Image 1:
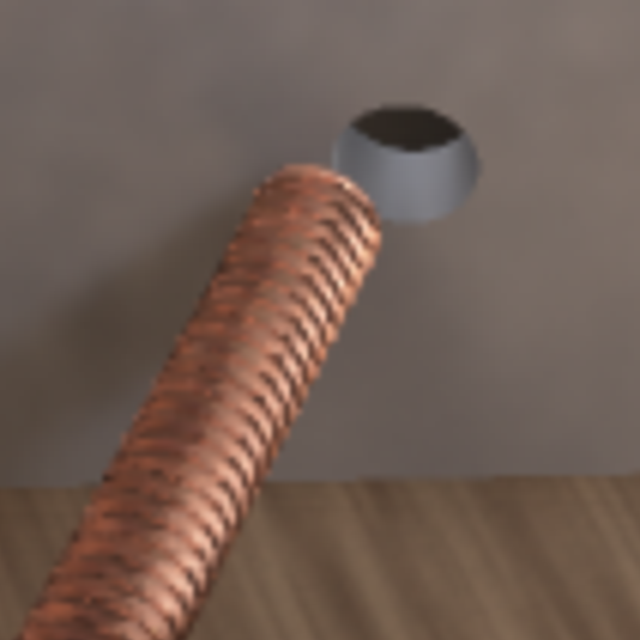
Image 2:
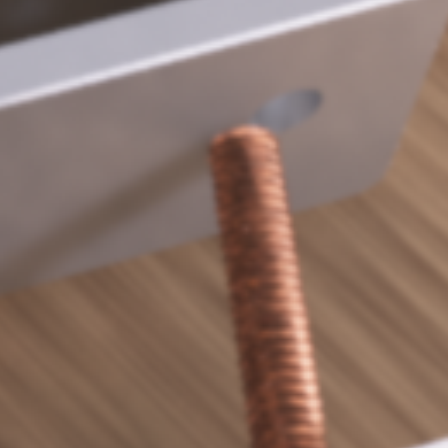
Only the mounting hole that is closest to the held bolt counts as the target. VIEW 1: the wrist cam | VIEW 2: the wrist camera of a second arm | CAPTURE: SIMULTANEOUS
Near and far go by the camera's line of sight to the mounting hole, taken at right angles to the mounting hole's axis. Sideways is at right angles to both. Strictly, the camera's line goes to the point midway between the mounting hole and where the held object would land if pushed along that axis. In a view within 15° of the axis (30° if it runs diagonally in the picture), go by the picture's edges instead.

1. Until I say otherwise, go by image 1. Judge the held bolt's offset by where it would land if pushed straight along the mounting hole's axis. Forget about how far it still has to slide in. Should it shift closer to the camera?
Yes
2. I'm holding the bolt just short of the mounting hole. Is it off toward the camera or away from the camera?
It's off away from the camera.
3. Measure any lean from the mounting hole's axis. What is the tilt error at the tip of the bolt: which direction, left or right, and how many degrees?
Right, 16°
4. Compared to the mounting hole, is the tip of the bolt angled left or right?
Right.
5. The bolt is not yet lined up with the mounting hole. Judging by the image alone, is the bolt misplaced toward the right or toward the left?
Toward the left
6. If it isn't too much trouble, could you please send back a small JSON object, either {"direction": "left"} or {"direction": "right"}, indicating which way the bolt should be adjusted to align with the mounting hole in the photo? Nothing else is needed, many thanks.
{"direction": "right"}
